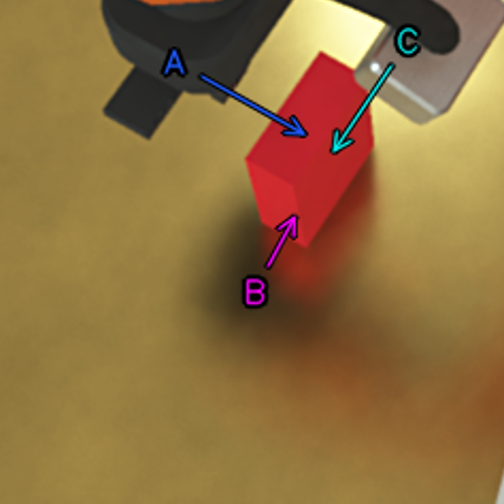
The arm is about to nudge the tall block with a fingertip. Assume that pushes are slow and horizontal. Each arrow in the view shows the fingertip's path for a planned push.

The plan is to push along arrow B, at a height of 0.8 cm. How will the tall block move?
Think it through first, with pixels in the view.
The push goes from [268, 266] to [294, 217].
In the view, it goes mostly up.
The center of mass is at [313, 151]. Projected to the push's height, it's at [317, 176].
The push's line passes through the center of mass.
Pushing up, through the center of mass, slides it with almost no turn.
Answer: It slides along with almost no turn.
